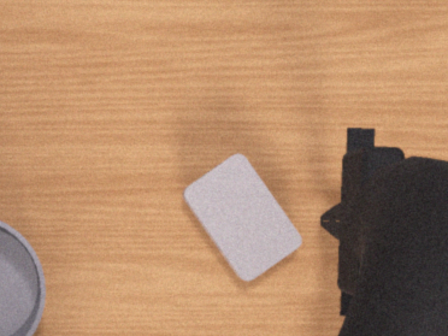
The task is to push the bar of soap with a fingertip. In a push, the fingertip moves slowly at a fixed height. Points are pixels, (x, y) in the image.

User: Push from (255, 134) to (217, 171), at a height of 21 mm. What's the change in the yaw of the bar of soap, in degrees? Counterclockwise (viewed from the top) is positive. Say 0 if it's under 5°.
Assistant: 19
